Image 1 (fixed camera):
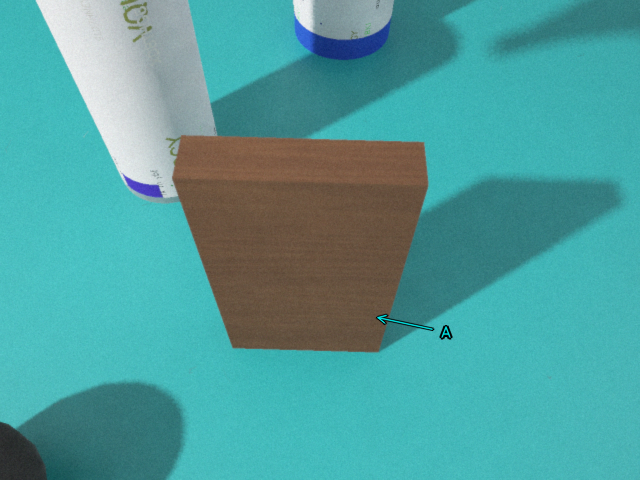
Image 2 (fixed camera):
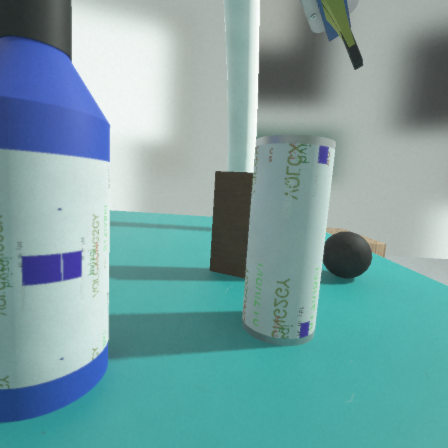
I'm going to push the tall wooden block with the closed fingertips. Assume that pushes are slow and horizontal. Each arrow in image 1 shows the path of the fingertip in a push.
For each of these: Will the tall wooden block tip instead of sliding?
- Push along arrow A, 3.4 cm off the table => No.
